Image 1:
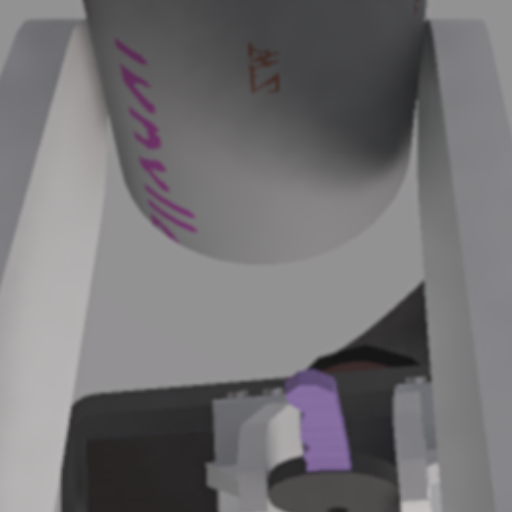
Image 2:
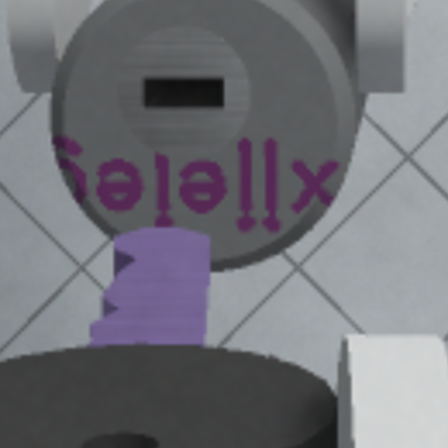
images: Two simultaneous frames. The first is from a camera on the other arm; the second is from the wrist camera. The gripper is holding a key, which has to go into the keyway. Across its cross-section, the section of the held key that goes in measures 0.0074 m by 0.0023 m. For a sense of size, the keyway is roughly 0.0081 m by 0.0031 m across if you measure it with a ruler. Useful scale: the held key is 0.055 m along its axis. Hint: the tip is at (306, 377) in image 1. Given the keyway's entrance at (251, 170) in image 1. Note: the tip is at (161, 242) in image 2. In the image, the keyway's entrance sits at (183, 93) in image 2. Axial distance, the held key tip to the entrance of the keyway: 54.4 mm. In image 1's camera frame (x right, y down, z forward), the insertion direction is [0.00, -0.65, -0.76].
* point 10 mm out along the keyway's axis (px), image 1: (255, 221)
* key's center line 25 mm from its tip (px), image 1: (323, 445)
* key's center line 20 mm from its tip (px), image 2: (149, 315)
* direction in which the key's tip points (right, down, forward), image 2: [0.00, -0.30, 0.95]
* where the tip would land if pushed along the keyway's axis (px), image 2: (238, 111)
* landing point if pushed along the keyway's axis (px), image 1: (302, 156)

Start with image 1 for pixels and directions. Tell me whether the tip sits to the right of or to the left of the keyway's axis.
right

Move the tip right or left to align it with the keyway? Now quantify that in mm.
5.5 mm left

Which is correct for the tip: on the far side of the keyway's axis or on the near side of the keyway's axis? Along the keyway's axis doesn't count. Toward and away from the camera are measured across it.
far side

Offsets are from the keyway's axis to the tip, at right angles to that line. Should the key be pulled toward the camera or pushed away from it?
pulled

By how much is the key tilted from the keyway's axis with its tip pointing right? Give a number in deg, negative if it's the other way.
-6

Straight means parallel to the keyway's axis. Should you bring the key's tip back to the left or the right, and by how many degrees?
The right, 6°

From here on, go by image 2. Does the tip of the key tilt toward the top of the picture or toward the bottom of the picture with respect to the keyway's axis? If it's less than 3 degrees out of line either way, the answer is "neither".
neither

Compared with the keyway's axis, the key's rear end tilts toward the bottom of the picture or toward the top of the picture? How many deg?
0 degrees
